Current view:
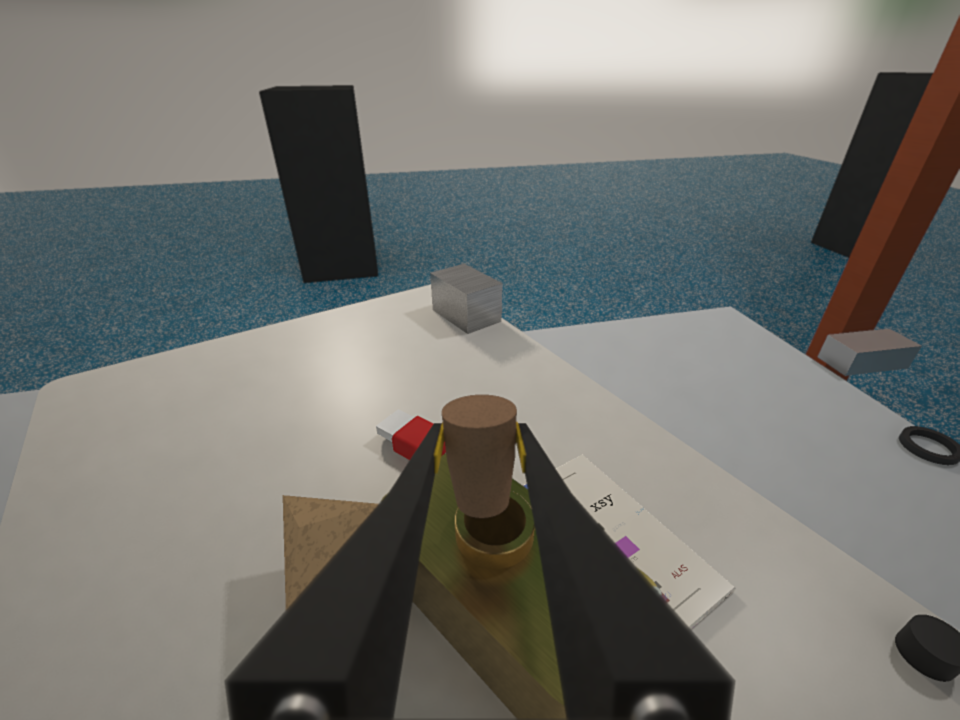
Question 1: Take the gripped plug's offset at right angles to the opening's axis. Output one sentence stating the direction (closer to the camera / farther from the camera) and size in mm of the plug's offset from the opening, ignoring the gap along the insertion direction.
The plug is 4 mm closer to the camera.

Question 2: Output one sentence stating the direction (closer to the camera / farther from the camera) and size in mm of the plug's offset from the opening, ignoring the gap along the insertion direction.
The plug is 4 mm closer to the camera.

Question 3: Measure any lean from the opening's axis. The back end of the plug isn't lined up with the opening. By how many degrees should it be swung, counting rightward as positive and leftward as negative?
+2°

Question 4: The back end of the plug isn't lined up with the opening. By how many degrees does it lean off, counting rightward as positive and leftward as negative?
-2°

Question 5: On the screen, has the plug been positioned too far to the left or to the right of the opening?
It has been positioned too far to the left.

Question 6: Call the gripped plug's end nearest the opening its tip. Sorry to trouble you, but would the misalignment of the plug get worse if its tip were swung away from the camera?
No

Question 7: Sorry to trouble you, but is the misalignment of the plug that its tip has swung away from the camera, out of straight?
No
